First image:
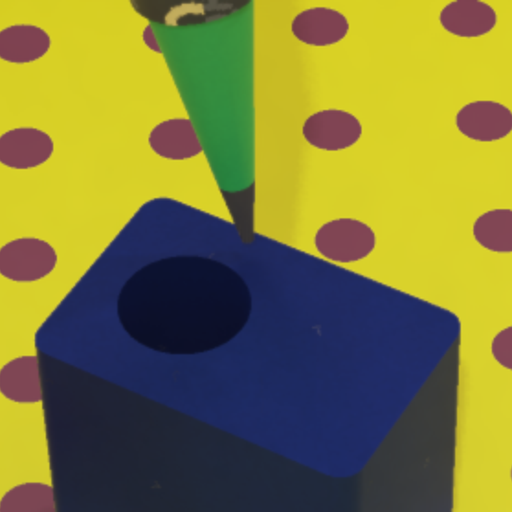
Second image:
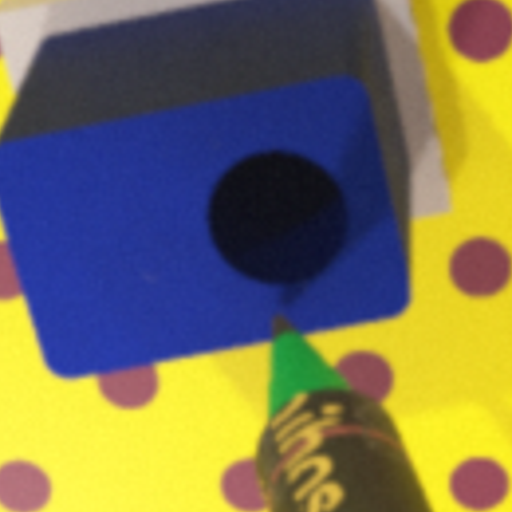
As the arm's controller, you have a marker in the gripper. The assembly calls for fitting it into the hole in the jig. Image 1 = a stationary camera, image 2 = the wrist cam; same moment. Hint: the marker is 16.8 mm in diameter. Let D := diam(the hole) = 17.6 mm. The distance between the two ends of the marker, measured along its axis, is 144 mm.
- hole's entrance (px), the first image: (184, 304)
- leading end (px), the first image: (247, 239)
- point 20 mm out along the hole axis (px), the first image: (177, 195)
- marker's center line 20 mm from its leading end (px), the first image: (223, 117)
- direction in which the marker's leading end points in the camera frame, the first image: [0.14, 0.72, 0.68]
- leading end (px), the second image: (279, 320)
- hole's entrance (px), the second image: (277, 218)
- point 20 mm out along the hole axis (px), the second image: (269, 277)
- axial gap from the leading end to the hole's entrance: 0.24 cm
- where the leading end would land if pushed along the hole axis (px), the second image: (280, 312)
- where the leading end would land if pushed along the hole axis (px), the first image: (248, 252)

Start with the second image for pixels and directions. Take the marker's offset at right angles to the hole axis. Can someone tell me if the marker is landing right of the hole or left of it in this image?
It's landing right of it.

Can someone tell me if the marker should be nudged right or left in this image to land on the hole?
It should be nudged left.

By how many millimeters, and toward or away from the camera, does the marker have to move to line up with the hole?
12.4 mm toward the camera.

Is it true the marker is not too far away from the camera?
No

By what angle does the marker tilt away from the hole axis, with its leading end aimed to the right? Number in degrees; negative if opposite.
-11

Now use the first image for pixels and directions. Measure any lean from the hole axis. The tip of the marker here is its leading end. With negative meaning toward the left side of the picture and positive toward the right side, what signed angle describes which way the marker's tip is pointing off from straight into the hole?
+7°

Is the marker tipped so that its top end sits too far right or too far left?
left
